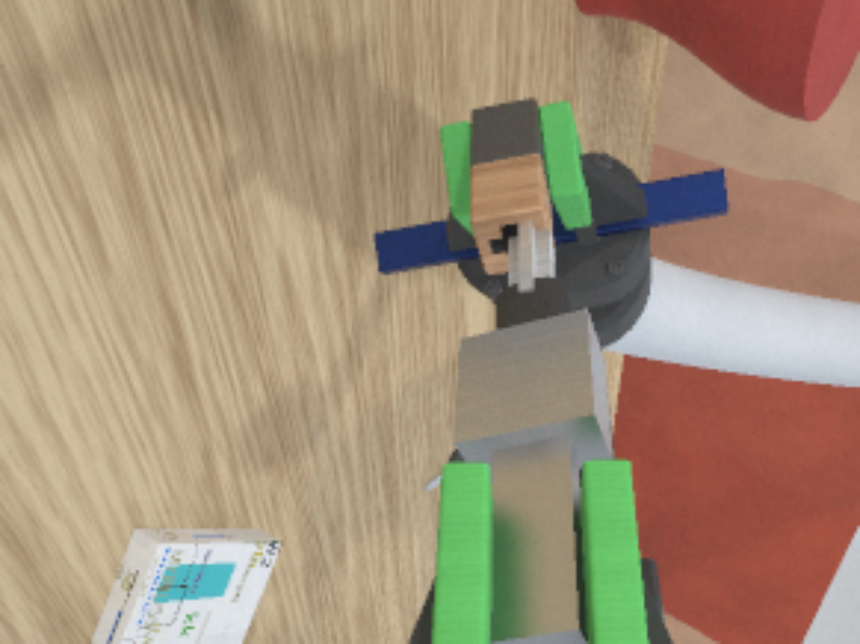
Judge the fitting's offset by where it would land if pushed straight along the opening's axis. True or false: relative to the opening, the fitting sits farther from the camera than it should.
False

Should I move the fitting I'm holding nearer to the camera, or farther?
I should move it farther.

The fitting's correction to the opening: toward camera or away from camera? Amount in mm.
Away from camera, 1.8 mm.

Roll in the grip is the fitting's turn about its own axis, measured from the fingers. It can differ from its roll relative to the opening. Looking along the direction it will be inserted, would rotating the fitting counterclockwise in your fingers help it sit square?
No

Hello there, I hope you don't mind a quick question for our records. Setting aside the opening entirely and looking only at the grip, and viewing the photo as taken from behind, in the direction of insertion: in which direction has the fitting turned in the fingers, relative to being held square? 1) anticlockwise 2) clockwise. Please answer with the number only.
1

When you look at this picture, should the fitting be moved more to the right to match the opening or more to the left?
left

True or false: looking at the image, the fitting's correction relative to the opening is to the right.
False
